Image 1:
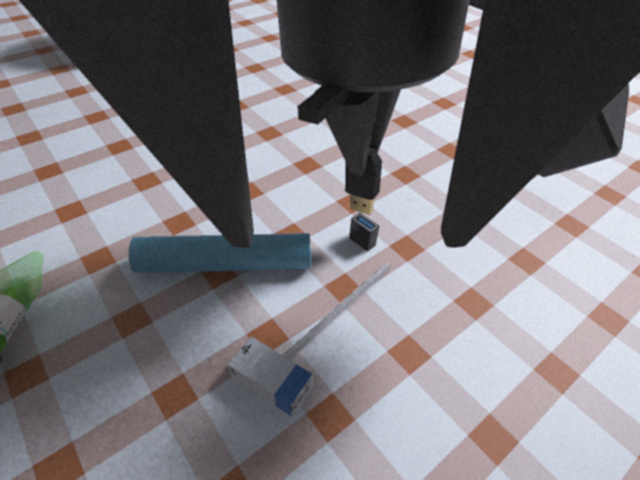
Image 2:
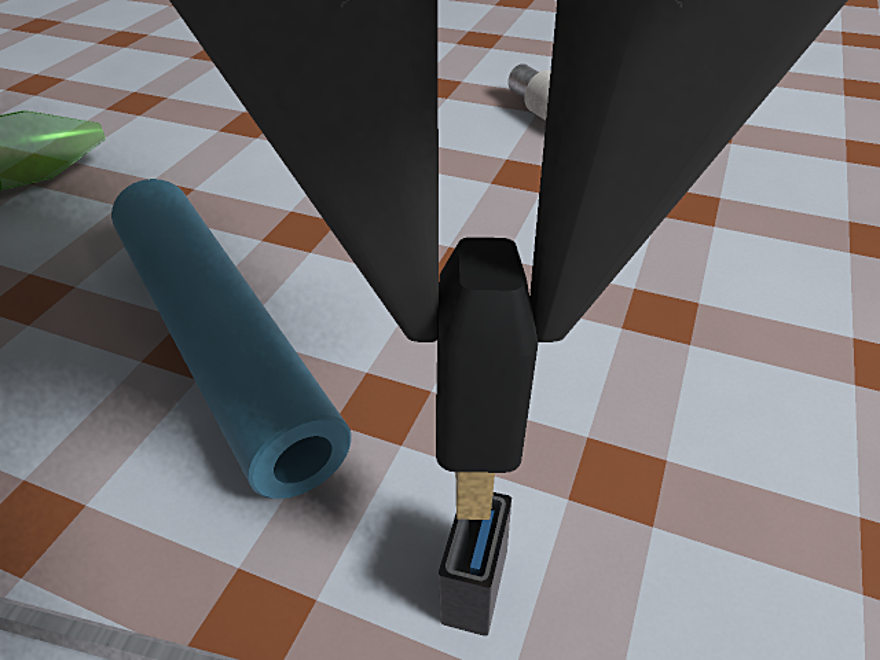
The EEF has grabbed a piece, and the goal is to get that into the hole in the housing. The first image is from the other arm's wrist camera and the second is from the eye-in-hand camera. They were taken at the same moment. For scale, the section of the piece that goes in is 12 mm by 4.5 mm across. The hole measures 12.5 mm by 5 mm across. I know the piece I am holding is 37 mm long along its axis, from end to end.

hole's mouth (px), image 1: [365, 222]
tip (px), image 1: [361, 210]
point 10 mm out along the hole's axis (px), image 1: [367, 208]
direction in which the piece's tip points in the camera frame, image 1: [0.03, 0.74, 0.67]
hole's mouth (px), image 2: [476, 533]
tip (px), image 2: [471, 484]
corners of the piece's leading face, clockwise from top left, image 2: [454, 451], [485, 452], [490, 520], [456, 520]
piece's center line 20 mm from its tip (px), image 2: [480, 378]
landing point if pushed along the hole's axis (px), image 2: [471, 516]
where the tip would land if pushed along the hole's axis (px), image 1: [359, 221]
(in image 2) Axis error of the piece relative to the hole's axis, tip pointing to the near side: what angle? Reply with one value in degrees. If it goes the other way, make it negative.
5
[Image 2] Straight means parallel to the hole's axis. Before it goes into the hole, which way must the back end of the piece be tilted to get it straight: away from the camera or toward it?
The back end must be tilted 5° toward the camera.
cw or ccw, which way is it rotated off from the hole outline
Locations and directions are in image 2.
ccw
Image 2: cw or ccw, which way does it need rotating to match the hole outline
cw
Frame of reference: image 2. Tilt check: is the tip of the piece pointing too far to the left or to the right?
left
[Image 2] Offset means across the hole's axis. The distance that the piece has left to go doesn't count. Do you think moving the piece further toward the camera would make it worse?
No
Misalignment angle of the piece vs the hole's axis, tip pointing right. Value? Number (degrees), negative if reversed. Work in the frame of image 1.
4
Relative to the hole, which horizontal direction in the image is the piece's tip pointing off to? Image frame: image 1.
Right
